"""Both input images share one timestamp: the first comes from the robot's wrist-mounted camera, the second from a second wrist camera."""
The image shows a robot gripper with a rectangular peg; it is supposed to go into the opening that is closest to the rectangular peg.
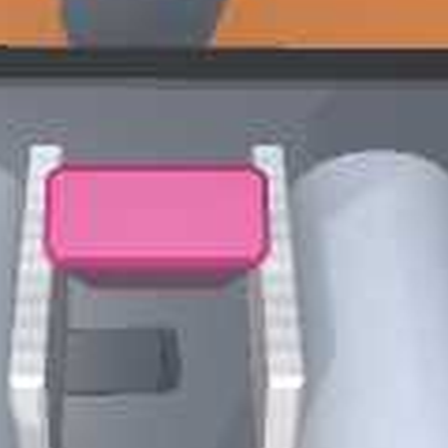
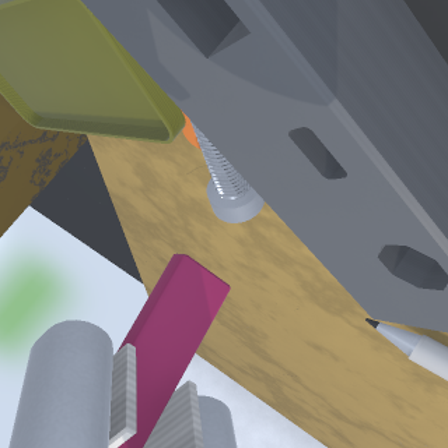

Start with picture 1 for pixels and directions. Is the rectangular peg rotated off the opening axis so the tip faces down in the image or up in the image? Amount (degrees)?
0°
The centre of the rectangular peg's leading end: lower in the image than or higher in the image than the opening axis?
Higher
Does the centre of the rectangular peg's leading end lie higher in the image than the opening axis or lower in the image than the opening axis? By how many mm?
Higher, 9.8 mm
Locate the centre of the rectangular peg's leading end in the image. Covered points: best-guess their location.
[156, 255]
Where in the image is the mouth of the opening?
[115, 361]
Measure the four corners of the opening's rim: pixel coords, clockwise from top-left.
[49, 329], [179, 326], [181, 392], [49, 396]
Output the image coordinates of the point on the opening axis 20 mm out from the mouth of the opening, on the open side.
[138, 363]
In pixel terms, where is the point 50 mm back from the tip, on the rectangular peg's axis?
[156, 216]
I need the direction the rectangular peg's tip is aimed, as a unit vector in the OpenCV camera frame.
[0.00, 0.29, 0.96]
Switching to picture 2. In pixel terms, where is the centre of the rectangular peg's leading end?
[203, 269]
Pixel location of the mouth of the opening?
[317, 154]
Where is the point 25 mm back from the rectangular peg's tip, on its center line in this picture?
[144, 372]
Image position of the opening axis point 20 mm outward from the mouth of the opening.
[264, 225]
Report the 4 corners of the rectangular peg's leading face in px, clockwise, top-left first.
[175, 253], [186, 254], [230, 286], [218, 284]
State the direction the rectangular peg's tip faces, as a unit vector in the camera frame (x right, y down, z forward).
[0.50, -0.85, 0.17]
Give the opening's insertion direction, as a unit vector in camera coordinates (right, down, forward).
[0.61, -0.76, 0.22]
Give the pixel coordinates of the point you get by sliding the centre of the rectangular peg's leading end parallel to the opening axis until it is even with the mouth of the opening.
[287, 159]
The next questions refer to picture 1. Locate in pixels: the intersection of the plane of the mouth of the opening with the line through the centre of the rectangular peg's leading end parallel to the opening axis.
[115, 271]
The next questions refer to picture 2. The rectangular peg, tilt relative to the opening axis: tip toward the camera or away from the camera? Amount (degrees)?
Toward, 4°
